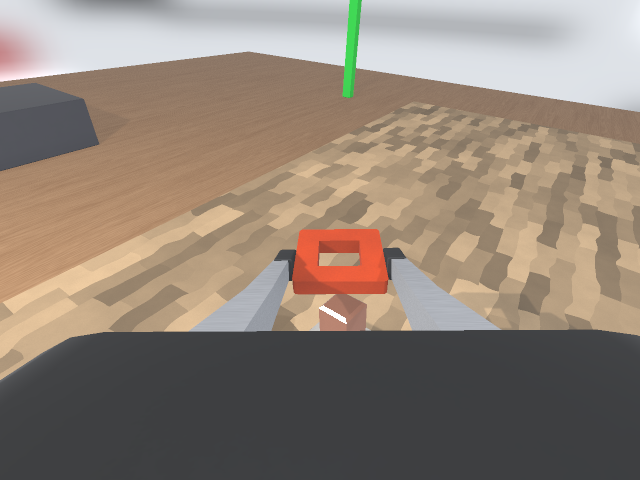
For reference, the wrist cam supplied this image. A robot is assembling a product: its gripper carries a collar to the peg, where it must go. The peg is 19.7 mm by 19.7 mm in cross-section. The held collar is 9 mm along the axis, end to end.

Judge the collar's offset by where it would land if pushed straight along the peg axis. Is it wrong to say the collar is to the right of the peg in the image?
Yes

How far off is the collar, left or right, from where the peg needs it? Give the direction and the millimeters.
1.9 mm left

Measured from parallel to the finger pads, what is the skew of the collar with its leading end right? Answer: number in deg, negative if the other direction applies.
-1

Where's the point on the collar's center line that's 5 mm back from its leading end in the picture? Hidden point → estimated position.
[339, 257]

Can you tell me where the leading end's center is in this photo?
[339, 265]

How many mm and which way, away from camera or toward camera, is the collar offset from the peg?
6.8 mm away from the camera.

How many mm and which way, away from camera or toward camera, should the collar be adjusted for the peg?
6.8 mm toward the camera.

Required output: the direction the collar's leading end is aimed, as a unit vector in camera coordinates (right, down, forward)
[0.04, 0.83, 0.56]

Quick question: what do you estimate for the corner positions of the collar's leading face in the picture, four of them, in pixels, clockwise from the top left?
[300, 241], [377, 240], [387, 294], [293, 294]

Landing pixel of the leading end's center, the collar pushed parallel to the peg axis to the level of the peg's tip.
[339, 296]

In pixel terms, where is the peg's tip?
[342, 303]

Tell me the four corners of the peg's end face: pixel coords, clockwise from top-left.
[323, 305], [340, 290], [362, 302], [345, 318]

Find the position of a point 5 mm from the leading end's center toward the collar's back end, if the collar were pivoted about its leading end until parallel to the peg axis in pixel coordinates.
[339, 257]

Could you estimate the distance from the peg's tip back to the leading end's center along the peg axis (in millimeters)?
22.5 mm

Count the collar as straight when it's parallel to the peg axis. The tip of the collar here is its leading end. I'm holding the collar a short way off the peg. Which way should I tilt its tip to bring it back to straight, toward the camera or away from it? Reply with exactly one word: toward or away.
toward

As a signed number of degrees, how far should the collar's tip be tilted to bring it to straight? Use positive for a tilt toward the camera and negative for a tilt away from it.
+2°
